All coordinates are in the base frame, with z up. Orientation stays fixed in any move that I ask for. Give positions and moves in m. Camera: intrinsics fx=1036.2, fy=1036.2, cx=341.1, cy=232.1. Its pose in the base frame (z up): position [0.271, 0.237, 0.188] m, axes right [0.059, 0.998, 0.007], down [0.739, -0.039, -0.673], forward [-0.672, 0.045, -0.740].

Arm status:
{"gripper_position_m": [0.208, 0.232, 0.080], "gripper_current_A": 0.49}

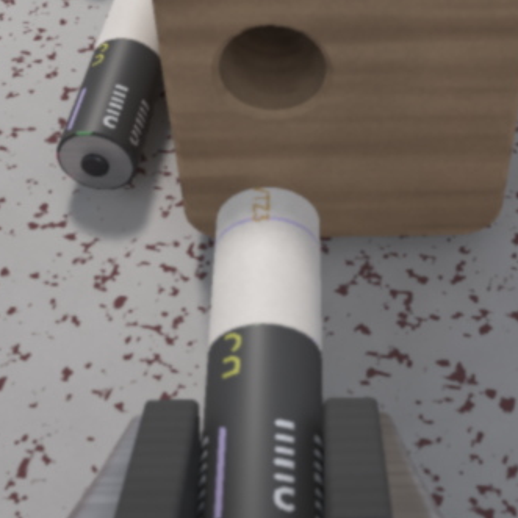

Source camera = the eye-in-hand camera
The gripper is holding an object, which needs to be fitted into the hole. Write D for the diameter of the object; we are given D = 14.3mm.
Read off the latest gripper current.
0.49 A

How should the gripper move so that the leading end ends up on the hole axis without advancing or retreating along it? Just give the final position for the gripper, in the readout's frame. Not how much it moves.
[0.208, 0.233, 0.091]
